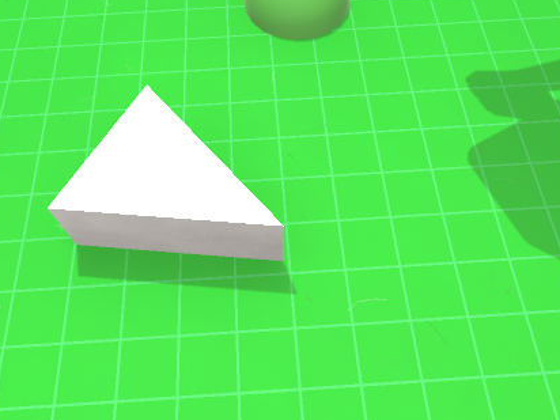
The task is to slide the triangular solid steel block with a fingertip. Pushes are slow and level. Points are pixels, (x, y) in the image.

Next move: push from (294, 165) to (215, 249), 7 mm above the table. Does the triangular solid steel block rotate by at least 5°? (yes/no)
yes
